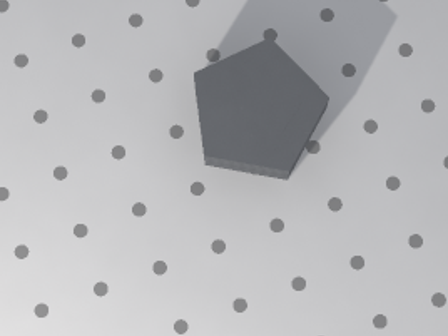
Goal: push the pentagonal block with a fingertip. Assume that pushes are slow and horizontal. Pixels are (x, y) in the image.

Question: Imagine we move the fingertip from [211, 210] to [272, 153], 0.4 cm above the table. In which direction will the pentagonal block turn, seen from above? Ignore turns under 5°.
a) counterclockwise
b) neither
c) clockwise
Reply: a
